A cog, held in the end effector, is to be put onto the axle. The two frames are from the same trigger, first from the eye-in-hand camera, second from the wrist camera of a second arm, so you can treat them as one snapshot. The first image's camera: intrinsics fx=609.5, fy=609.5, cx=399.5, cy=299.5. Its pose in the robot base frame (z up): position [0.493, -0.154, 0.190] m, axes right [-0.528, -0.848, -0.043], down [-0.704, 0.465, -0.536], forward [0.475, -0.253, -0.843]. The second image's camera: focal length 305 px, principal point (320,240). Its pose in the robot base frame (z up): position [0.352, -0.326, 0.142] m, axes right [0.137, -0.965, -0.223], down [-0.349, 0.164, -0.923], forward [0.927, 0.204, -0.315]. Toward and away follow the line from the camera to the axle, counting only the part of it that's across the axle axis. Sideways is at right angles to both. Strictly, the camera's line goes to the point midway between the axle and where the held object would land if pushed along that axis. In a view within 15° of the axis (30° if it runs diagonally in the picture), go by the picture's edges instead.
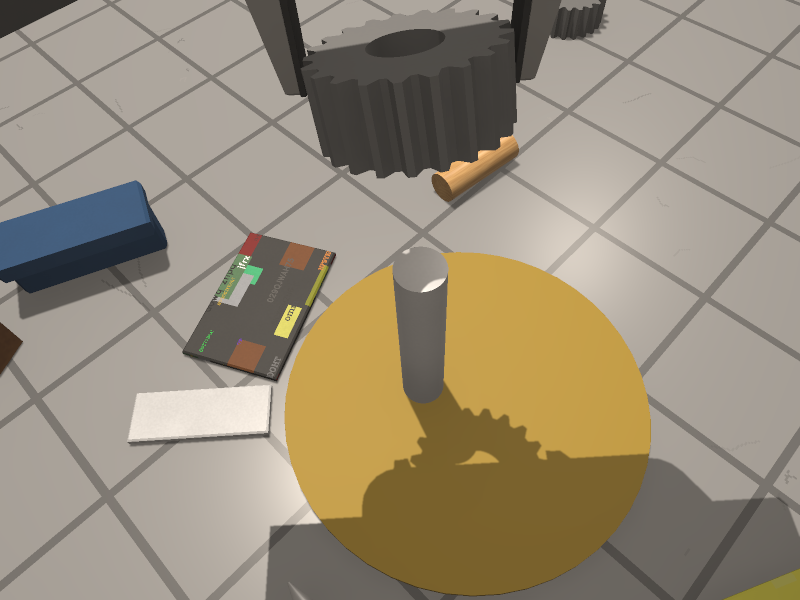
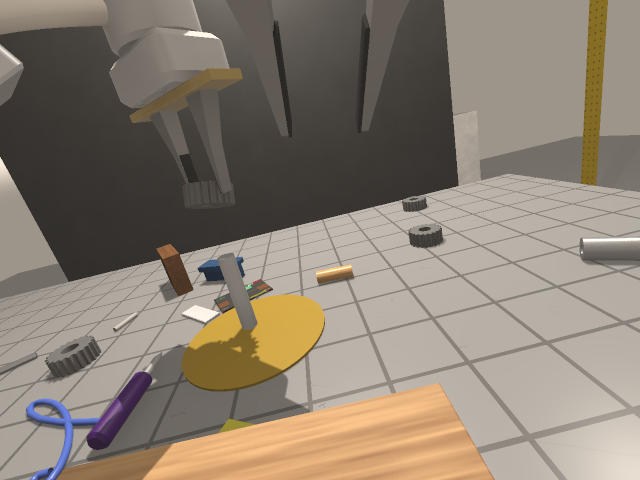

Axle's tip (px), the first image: (420,268)
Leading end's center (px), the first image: (417,129)
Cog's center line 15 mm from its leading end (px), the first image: (405,47)
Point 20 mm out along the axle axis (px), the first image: (418,215)
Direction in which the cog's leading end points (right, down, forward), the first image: [0.15, 0.76, 0.63]
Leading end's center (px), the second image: (210,205)
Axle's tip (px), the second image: (225,256)
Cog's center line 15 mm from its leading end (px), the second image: (208,186)
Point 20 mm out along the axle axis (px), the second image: (217,233)
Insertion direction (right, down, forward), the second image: [0.22, 0.92, 0.31]
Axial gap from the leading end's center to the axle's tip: 4.2 cm
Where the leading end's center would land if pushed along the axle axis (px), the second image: (227,255)
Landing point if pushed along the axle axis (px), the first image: (420,261)

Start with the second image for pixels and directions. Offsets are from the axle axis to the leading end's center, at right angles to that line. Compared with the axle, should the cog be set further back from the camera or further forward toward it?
Further forward

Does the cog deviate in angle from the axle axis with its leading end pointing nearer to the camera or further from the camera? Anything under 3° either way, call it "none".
Nearer

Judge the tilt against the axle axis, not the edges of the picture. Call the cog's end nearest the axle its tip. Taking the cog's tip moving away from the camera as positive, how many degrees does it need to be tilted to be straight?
14°

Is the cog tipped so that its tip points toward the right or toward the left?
Its tip points toward the left.

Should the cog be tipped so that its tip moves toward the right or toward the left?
Its tip should move toward the right.

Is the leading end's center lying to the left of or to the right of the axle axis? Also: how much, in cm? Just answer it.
Right, 0.2 cm

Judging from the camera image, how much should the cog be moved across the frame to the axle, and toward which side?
2 mm toward the left

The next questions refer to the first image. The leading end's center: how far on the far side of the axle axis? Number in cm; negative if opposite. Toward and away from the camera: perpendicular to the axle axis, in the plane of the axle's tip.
+0.2

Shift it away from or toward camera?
Toward
